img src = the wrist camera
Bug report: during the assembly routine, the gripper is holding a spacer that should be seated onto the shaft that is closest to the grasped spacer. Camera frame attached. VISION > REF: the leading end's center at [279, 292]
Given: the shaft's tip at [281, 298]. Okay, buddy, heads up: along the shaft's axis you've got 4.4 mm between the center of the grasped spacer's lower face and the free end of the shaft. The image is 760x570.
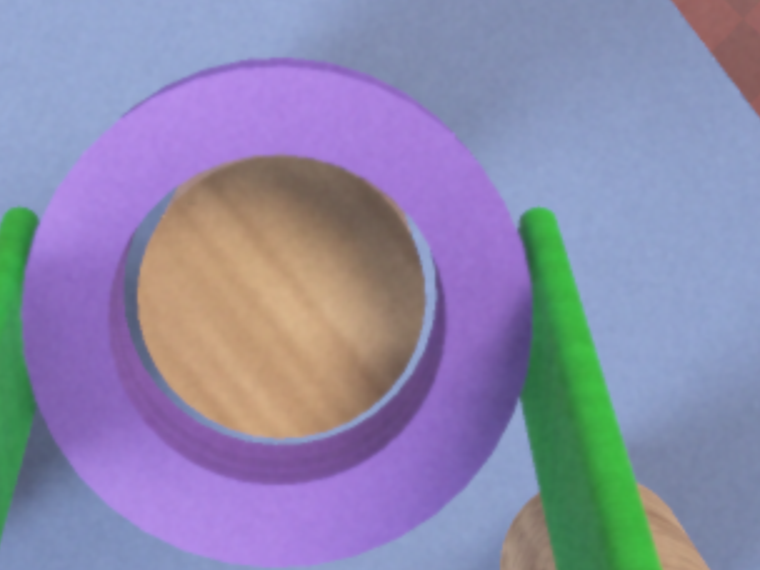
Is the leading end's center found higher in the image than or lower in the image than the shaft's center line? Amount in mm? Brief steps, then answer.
Leading end at [279, 292], shaft at [281, 298]
Gap along the axis ≈ 4.4 mm
Pushed straight on, it lands at [280, 280]
Its miss has a component of 17.7 px up in the image
Scale that way ≈ 11.81 px/mm
Offset = 17.7 / 11.81 = 1.5 mm
So: Higher, 1.5 mm
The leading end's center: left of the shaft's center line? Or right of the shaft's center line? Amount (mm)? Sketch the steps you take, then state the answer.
Leading end at [279, 292], shaft at [281, 298]
Gap along the axis ≈ 4.4 mm
Pushed straight on, it lands at [280, 280]
Its miss has a component of 1.2 px left
Scale that way ≈ 12.04 px/mm
Offset = 1.2 / 12.04 = 0.1 mm
So: Left, 0.1 mm
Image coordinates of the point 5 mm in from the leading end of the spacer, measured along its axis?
[278, 307]
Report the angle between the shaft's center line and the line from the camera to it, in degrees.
13°
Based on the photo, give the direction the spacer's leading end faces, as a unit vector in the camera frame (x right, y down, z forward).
[0.00, -0.11, 0.99]
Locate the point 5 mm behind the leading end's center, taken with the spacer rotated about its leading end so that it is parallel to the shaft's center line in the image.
[278, 307]
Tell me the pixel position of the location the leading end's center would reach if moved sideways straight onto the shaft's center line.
[280, 311]
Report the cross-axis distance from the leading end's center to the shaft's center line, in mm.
1.5 mm
